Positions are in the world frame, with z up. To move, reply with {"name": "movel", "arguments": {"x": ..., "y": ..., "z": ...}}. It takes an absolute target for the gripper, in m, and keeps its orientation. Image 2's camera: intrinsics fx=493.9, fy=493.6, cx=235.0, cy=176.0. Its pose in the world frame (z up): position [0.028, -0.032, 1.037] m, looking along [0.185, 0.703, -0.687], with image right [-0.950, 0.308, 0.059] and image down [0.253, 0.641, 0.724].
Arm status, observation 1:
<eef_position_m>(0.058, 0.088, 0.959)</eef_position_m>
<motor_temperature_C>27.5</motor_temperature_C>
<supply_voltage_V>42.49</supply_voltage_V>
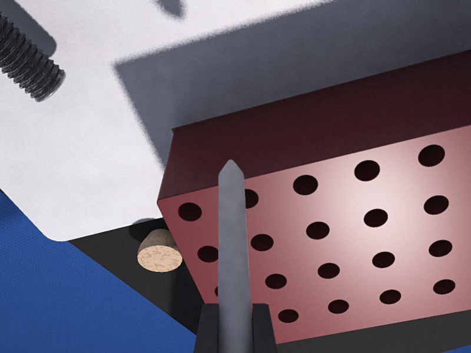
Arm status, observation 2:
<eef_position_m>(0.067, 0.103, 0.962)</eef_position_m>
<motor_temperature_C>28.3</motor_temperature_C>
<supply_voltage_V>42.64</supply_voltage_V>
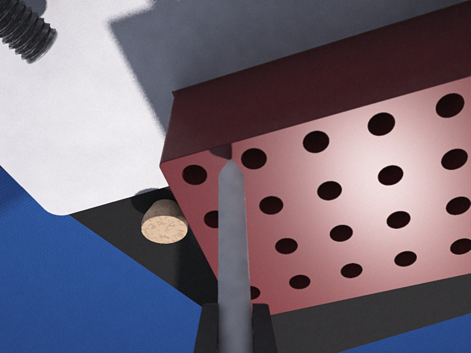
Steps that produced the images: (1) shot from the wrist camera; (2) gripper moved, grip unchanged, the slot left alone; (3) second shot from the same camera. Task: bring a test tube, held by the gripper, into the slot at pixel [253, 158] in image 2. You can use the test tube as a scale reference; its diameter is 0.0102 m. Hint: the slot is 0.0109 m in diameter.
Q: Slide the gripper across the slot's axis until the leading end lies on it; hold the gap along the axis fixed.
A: {"name": "movel", "arguments": {"x": 0.058, "y": 0.106, "z": 0.963}}

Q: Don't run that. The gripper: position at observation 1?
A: (0.058, 0.088, 0.959)

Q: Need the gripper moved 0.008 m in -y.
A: {"name": "movel", "arguments": {"x": 0.067, "y": 0.095, "z": 0.962}}
